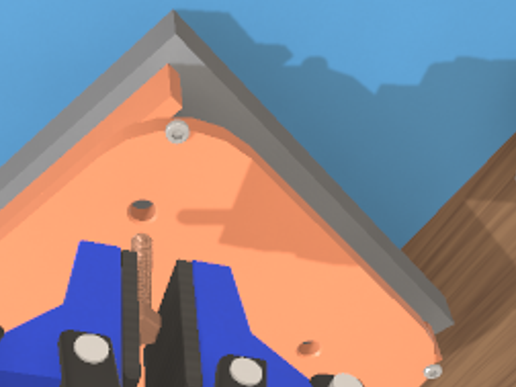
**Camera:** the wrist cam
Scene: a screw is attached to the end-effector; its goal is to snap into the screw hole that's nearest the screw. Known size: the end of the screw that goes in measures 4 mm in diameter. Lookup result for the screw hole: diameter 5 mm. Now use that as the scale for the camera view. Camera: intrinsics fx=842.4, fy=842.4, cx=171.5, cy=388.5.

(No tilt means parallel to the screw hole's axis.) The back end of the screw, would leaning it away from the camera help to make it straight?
Yes
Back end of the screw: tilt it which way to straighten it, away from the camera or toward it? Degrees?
Away from the camera, 4.2°
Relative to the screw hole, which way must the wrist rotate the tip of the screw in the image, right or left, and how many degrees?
Left, 2.5 degrees
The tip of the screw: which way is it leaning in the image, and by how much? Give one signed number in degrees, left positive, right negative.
-2.5°
